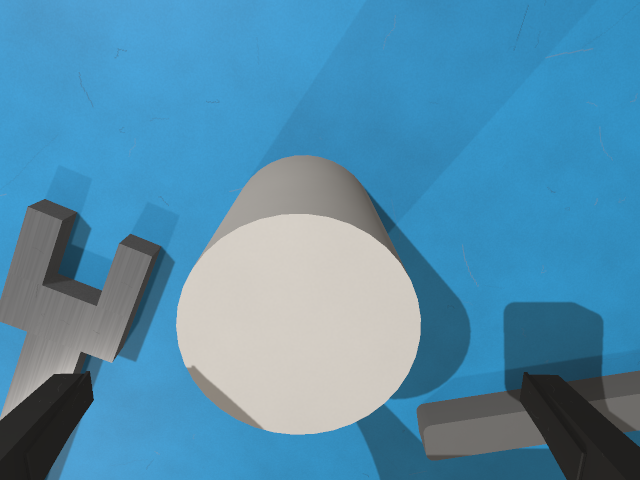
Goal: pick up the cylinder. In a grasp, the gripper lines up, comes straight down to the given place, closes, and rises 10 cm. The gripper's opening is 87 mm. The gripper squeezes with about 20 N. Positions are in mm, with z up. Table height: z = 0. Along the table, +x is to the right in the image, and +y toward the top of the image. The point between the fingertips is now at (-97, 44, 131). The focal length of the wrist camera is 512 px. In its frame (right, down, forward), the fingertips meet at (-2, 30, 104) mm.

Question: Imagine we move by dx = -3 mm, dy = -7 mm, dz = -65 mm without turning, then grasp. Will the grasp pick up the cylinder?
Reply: Yes
